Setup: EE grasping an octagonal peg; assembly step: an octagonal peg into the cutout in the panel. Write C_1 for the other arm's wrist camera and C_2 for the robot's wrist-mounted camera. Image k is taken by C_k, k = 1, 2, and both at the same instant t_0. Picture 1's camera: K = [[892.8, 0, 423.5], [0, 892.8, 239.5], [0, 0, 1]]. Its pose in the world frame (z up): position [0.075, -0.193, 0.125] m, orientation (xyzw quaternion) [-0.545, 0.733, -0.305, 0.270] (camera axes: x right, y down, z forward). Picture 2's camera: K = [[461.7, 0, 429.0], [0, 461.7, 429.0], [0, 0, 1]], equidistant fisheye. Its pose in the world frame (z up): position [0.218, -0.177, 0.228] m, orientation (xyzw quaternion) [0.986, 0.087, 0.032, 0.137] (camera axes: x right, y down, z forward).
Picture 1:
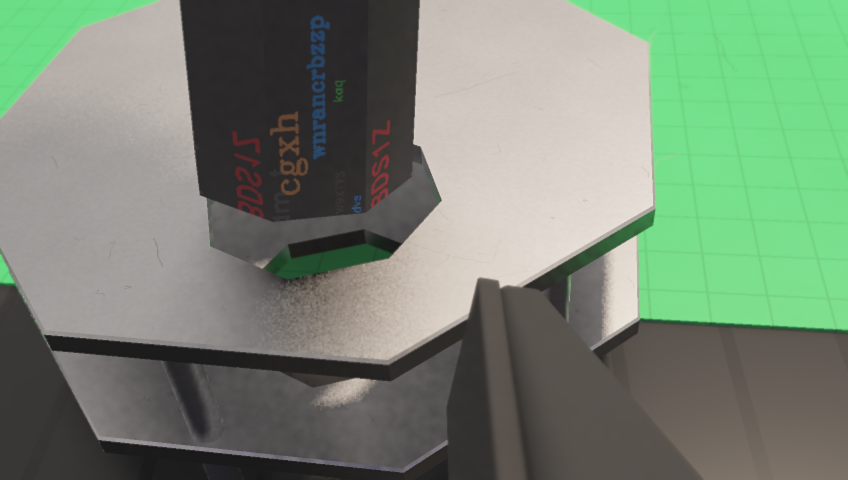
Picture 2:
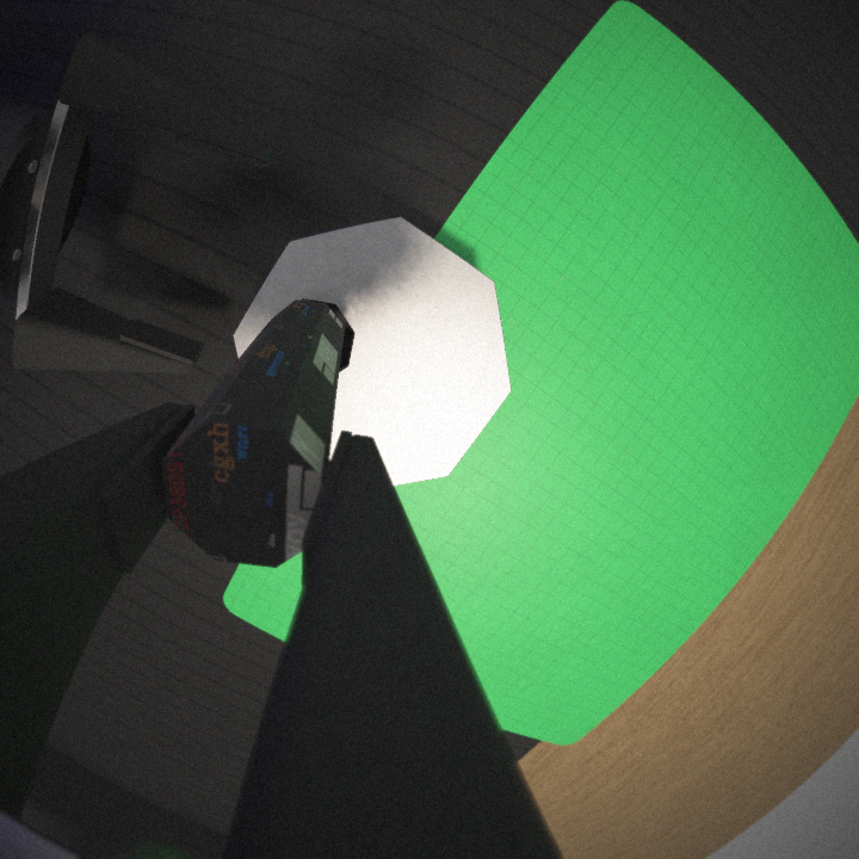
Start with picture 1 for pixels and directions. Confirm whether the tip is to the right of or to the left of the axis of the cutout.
left

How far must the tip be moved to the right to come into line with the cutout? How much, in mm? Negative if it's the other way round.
2.0

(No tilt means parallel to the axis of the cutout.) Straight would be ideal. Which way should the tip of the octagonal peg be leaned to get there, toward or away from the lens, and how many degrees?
Away from the lens, 8.2°

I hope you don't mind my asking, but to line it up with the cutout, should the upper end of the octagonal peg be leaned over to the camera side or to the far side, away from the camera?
Camera side

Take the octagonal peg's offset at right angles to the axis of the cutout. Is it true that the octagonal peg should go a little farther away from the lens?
Yes

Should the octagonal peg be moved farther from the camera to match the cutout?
Yes

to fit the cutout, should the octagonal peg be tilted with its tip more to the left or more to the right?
right

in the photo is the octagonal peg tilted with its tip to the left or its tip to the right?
left
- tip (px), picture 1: [302, 165]
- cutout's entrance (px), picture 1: [321, 193]
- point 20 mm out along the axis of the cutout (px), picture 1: [300, 78]
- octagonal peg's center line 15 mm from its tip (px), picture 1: [299, 66]
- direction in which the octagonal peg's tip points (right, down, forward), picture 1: [-0.05, 0.84, 0.53]
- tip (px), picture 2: [306, 338]
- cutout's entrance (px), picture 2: [311, 341]
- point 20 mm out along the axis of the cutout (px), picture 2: [300, 346]
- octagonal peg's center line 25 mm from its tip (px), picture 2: [298, 356]
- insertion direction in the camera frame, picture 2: [-0.04, -0.28, 0.96]
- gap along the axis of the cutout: 6.6 mm
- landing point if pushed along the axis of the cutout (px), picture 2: [309, 336]
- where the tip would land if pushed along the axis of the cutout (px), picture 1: [309, 201]
